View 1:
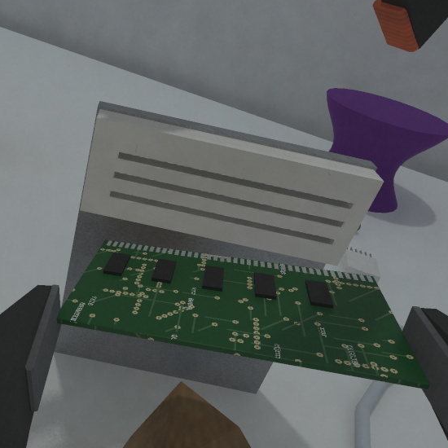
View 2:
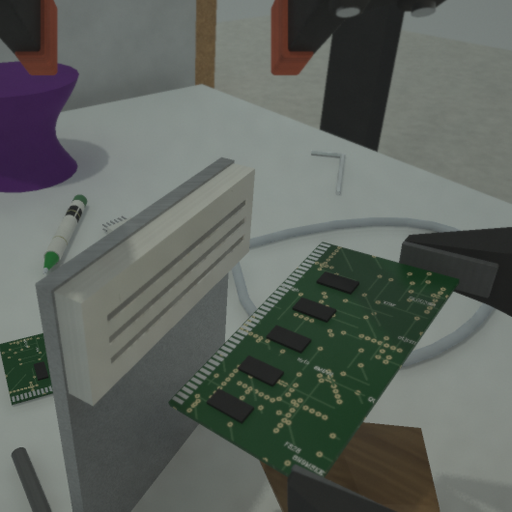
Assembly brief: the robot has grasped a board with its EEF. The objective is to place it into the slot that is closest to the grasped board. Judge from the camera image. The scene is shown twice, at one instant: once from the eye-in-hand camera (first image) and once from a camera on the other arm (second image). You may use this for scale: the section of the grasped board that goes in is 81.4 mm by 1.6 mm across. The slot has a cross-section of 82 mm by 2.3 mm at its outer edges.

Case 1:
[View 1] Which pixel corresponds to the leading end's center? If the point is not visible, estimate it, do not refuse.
[230, 259]
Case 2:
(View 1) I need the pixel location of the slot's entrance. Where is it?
[222, 218]
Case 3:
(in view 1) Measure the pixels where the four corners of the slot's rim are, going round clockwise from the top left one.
[114, 192], [331, 239], [328, 244], [112, 197]
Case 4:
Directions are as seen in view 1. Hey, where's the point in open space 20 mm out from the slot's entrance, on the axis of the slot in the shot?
[229, 251]
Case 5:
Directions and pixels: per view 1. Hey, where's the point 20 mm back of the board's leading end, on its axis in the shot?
[229, 291]
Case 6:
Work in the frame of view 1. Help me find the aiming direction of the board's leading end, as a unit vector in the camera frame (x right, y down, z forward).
[0.24, -0.35, 0.91]
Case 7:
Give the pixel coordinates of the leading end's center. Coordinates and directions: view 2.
[253, 314]
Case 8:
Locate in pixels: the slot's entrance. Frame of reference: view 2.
[188, 290]
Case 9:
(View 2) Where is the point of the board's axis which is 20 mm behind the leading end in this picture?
[309, 336]
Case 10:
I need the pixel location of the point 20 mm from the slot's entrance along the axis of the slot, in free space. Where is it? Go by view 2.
[241, 310]
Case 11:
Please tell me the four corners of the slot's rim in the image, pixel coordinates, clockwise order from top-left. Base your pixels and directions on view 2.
[114, 356], [242, 236], [242, 241], [114, 362]
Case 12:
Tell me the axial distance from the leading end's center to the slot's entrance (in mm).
24.2
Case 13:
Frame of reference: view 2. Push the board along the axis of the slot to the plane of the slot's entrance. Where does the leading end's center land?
[188, 290]
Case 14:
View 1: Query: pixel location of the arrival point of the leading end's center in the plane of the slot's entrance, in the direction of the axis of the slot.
[222, 218]
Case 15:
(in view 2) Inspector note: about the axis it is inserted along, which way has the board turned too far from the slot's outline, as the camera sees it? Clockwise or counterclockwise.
counterclockwise
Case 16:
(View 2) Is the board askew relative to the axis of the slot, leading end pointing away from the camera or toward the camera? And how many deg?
12° away
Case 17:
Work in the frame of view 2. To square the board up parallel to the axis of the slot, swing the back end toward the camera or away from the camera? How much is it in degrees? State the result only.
12° away
